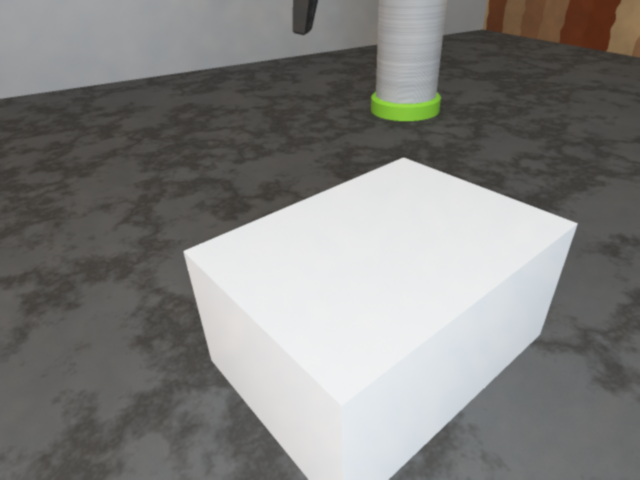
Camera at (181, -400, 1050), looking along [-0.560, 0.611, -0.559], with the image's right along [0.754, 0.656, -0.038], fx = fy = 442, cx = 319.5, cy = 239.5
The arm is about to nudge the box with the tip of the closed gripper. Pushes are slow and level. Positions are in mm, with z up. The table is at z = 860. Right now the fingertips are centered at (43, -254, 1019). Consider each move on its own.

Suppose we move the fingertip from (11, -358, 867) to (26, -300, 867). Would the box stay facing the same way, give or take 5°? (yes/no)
no

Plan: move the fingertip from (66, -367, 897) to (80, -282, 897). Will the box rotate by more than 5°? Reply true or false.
false

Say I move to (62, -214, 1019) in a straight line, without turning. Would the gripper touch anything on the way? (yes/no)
no

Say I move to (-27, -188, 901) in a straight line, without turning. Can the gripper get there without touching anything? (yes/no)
yes

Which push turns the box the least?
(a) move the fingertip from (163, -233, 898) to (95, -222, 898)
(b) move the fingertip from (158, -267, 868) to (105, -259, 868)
(b)

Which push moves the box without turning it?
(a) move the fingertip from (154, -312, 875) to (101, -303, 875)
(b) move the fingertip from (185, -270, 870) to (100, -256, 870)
(b)

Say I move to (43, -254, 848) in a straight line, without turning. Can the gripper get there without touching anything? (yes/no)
no
